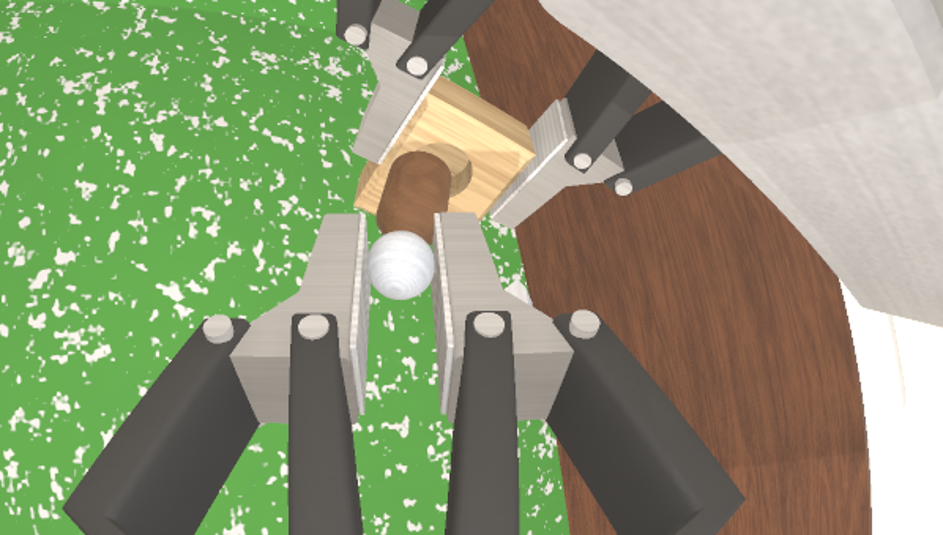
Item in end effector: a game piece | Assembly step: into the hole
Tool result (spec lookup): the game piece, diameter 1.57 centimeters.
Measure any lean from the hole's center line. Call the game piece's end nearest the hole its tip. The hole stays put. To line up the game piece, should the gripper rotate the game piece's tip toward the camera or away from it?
Rotate the tip 3° away from the camera.
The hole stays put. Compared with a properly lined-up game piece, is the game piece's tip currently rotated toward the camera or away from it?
The tip is rotated 3° toward the camera.
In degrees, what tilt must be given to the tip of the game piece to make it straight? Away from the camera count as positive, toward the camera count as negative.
+3°
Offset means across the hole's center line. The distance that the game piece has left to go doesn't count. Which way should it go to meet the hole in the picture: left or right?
Right
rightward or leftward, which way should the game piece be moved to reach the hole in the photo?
rightward
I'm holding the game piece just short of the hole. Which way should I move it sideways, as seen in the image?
Right.
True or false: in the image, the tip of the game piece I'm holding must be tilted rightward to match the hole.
False
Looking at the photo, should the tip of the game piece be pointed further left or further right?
It should be pointed further left.
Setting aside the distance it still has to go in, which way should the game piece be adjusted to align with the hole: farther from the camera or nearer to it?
Farther
